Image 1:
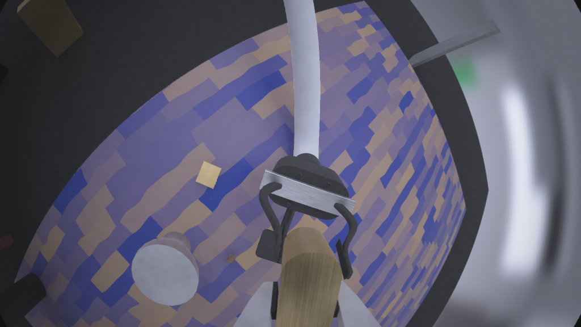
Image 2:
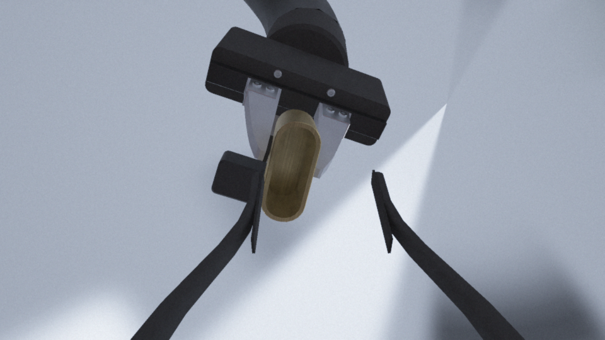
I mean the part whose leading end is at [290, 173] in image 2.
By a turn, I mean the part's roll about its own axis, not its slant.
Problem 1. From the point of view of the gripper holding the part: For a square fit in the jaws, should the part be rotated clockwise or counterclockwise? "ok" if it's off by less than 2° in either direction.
counterclockwise
